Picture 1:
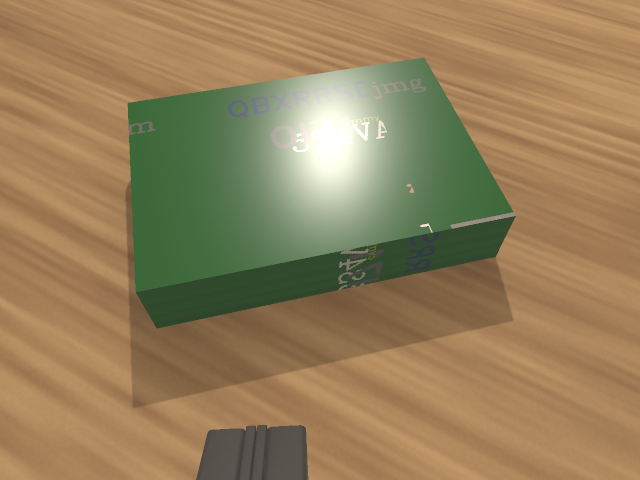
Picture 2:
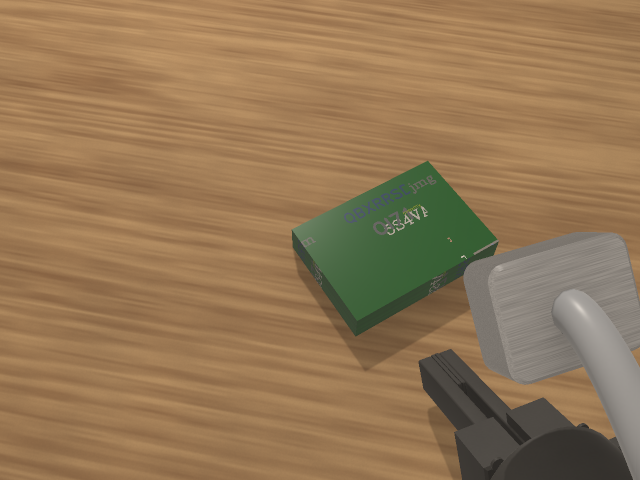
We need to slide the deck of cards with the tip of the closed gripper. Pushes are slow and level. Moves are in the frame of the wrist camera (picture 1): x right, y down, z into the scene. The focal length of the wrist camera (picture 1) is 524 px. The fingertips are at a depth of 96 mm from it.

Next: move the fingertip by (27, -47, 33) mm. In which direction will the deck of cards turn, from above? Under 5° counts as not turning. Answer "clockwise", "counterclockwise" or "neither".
counterclockwise
